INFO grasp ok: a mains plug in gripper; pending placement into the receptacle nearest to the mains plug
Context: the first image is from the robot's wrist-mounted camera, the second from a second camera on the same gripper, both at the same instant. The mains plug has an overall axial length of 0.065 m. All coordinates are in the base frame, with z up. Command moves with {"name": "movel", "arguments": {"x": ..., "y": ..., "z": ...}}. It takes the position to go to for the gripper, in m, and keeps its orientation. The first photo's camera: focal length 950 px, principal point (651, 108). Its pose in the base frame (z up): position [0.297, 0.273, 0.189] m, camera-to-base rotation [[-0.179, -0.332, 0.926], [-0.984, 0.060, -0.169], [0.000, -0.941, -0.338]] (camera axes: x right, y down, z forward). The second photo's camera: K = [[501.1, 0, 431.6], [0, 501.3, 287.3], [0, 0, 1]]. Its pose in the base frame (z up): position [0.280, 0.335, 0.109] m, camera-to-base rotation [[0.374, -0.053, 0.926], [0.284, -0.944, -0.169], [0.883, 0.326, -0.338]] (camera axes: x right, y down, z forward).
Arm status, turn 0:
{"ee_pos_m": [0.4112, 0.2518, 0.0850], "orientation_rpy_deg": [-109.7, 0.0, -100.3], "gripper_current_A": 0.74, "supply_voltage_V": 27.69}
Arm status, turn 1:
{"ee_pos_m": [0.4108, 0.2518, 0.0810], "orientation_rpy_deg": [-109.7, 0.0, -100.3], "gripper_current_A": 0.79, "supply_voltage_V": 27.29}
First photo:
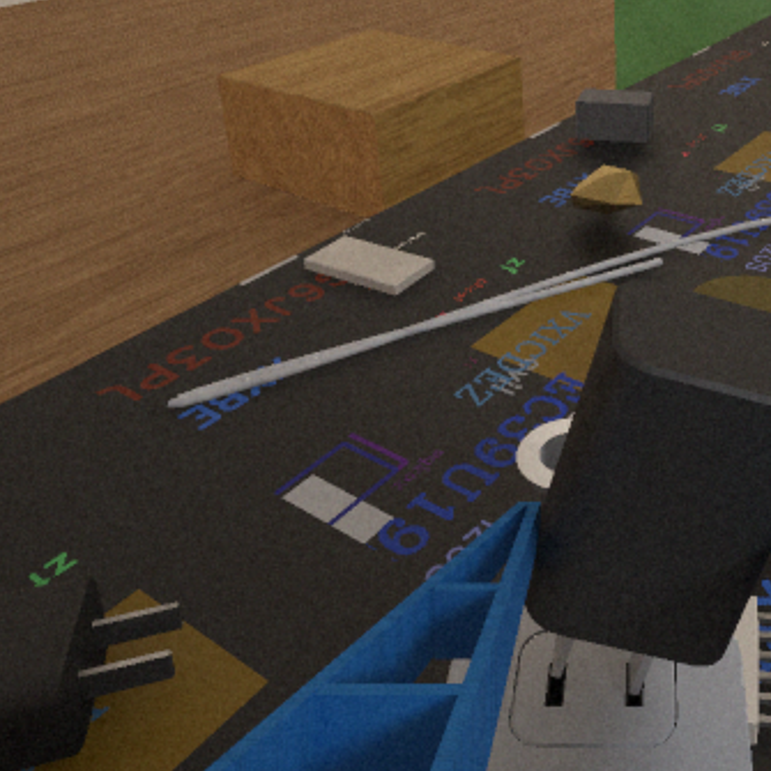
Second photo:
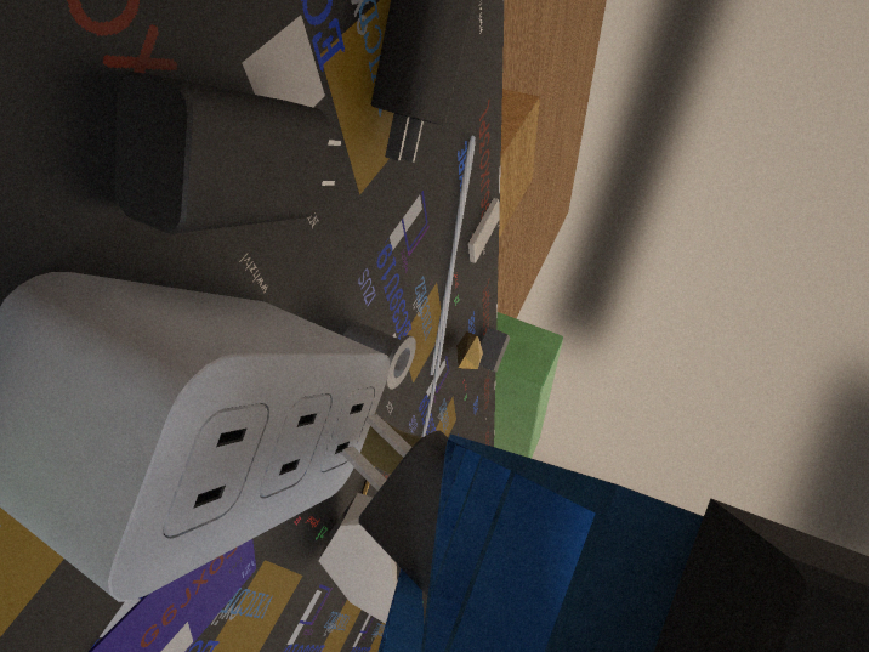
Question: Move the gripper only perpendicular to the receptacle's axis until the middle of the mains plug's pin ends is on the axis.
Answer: {"name": "movel", "arguments": {"x": 0.4108, "y": 0.2518, "z": 0.0810}}
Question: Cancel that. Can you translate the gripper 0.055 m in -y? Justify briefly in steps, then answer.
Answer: Now at [0.4108, 0.2518, 0.0810]
Move by [0.0000, -0.0550, 0.0000]
x: 0.4108 + 0.0000 = 0.4108
y: 0.2518 - 0.0550 = 0.1968
z: 0.0810 + 0.0000 = 0.0810
So: {"name": "movel", "arguments": {"x": 0.4108, "y": 0.1968, "z": 0.0810}}
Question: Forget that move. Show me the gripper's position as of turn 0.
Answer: [0.4112, 0.2518, 0.0850]
